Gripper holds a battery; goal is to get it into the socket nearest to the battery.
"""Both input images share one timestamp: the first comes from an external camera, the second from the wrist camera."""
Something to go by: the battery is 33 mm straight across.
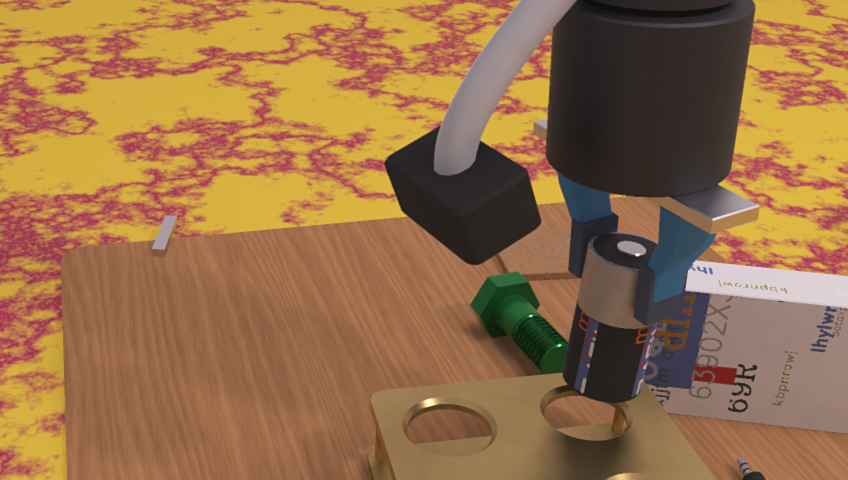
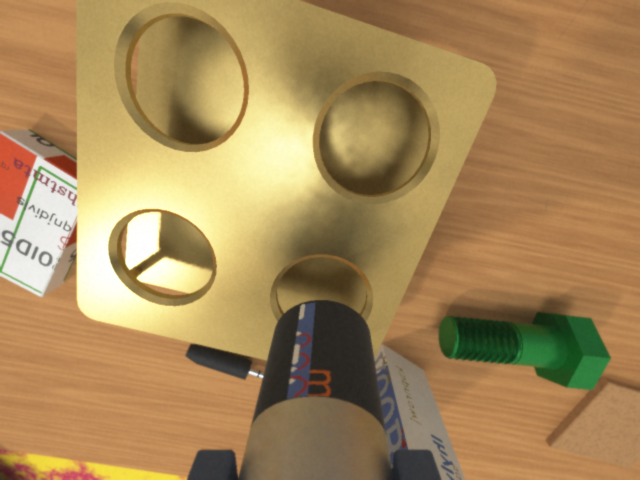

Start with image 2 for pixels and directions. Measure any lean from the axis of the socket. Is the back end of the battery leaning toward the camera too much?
No
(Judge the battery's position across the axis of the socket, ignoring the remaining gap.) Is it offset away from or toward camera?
Away
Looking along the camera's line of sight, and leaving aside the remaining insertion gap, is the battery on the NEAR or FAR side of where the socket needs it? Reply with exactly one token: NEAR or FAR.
FAR
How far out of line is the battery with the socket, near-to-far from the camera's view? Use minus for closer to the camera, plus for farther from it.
+6.0 mm
